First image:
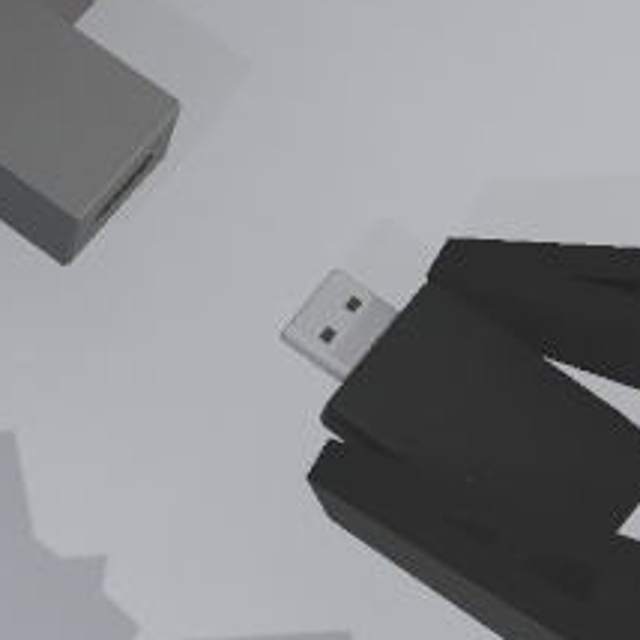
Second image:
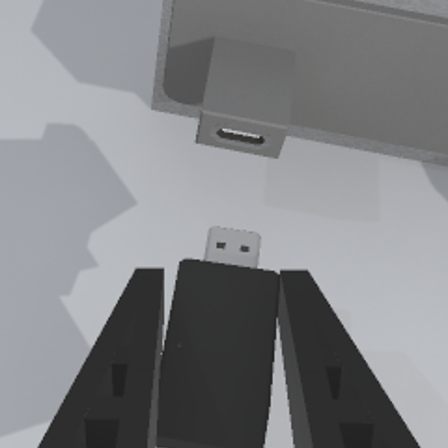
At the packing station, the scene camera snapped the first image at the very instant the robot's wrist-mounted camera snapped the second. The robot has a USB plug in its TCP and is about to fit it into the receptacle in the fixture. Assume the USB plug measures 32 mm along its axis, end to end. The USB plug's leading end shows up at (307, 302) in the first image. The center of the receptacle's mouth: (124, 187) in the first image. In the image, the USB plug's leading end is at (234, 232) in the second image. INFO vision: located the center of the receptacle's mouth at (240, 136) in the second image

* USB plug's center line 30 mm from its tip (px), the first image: (594, 508)
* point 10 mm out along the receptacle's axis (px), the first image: (213, 251)
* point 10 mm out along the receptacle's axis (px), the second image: (234, 183)
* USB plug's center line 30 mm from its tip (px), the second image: (208, 430)
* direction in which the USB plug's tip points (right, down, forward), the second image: [0.16, -0.75, 0.64]
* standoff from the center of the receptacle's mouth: 19.4 mm
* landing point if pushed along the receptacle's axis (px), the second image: (247, 137)
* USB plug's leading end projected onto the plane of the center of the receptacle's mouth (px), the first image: (132, 177)
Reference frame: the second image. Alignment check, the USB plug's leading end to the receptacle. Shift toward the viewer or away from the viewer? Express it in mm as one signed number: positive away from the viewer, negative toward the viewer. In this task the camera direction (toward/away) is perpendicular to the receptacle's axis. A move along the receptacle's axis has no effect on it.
0.1
